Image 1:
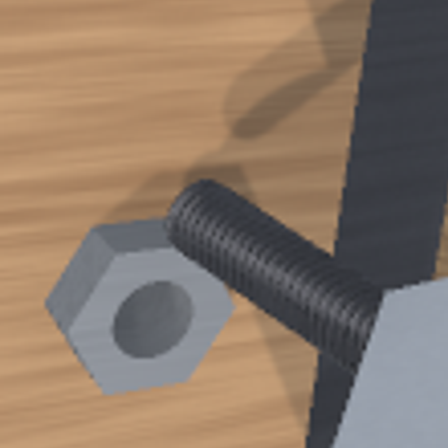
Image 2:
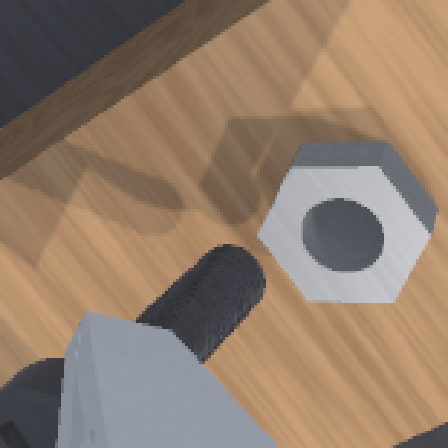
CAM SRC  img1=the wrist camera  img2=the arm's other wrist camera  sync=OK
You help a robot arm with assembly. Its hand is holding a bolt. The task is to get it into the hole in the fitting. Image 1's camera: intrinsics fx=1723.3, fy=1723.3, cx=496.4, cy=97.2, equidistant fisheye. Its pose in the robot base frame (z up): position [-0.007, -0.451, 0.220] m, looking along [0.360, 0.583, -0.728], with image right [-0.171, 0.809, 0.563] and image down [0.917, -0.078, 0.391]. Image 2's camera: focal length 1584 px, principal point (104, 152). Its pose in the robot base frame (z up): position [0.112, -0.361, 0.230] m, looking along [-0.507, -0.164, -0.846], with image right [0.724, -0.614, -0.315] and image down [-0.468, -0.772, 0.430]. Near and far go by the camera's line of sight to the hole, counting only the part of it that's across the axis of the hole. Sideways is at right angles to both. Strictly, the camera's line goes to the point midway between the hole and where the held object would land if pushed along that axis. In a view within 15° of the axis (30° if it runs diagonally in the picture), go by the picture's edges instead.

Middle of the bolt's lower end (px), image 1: (196, 214)
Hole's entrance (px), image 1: (153, 320)
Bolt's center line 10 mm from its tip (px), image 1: (281, 272)
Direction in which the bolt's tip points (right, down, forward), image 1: [-0.70, -0.35, 0.62]
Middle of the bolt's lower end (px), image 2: (233, 277)
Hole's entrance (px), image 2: (342, 235)
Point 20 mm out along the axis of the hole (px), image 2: (288, 372)
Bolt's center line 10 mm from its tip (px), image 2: (186, 324)
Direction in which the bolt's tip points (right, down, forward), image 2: [0.43, -0.30, 0.85]
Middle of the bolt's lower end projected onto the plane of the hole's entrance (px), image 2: (237, 268)
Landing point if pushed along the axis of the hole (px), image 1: (188, 205)
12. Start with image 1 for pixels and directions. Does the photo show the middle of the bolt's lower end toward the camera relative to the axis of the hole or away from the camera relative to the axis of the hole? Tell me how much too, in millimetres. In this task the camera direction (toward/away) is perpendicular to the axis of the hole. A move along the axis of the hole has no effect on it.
Toward, 5.8 mm
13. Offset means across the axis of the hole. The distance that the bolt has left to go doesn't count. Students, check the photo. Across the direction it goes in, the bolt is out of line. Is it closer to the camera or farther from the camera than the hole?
Closer
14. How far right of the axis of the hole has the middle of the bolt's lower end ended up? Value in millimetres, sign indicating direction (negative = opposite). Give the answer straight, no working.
+7.7
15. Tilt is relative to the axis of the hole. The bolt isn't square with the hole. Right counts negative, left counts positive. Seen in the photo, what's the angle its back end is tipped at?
-8°
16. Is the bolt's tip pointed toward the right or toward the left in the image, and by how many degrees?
Toward the left, 8°
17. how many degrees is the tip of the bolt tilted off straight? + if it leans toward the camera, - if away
+6°
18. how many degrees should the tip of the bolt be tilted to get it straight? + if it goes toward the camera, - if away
-6°
